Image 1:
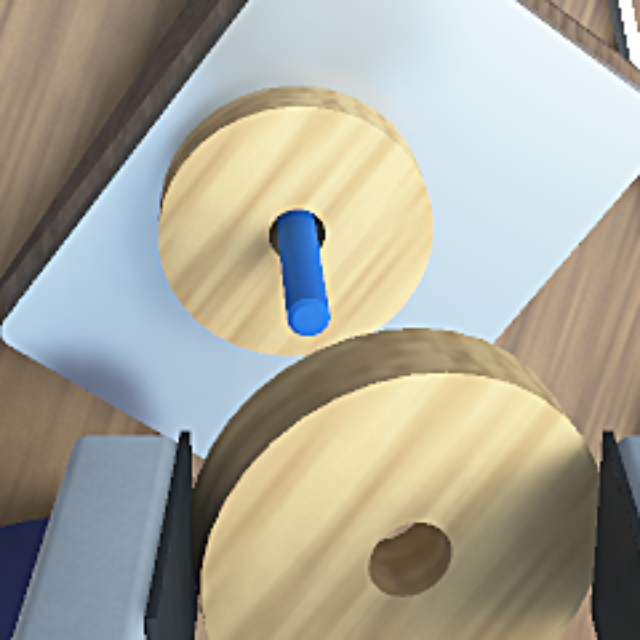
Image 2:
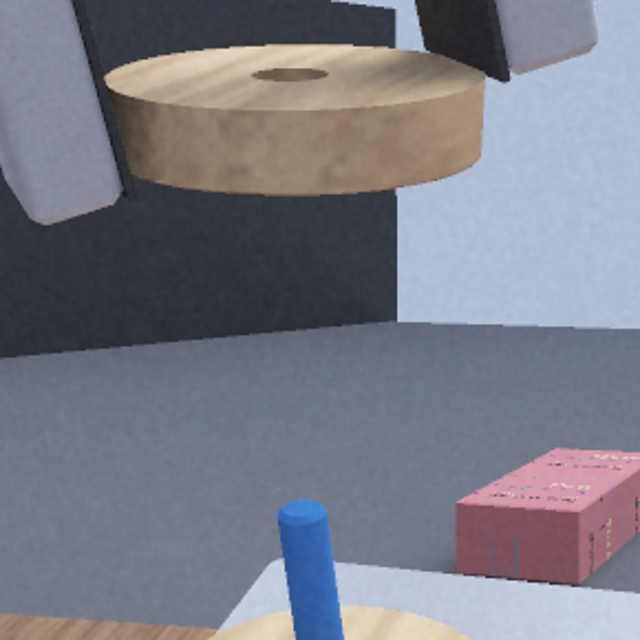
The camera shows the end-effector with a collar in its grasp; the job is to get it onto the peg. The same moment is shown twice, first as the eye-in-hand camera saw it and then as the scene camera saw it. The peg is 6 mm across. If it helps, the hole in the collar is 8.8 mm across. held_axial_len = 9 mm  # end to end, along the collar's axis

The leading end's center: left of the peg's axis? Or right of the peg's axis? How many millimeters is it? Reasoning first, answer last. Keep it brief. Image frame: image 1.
Leading end at (385, 504), peg at (309, 320)
Gap along the axis ≈ 44.7 mm
Pushed straight on, it lands at (346, 301)
Its miss has a component of 39.5 px right
Scale that way ≈ 7.28 px/mm
Offset = 39.5 / 7.28 = 5.4 mm
=> Right, 5.4 mm
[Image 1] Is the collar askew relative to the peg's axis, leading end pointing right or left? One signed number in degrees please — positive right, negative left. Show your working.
Leading end at (385, 504)
10 mm back along its center line: (412, 564)
If it were straight, that would be at (397, 566)
The difference has a component of 15.4 px right
At about 9.93 px/mm, that's 15.4 / 9.93 = 1.6 mm
Its rear end leans asin(1.6 / 10) = 9° that way, so its leading end points left
=> -9
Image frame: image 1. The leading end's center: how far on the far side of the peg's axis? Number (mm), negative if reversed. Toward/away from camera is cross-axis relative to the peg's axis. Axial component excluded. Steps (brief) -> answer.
Image 1: leading end at (385, 504), peg at (309, 320)
Image 2: leading end at (287, 152), peg at (300, 508)
Let g be the gap along the axis, d the offset away from image 1's camera, and s the offset to the right in image 1
s ≈ 5.4 mm
In image 1 it looks 20.5 mm out along the axis: 0.5 g + 0.87 d - 0.02 s = 20.5
In image 2 it looks 41.7 mm out along the axis: 0.89 g - 0.42 d + 0.17 s = 41.7
Solving: g = 44.8 mm, d = -2.1 mm
=> -2.1
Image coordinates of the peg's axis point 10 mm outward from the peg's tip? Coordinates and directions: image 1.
(314, 358)
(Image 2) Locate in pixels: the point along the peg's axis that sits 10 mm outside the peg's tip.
(290, 435)
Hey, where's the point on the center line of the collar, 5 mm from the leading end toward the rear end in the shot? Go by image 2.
(288, 110)
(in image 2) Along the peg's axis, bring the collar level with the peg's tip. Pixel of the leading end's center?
(334, 491)
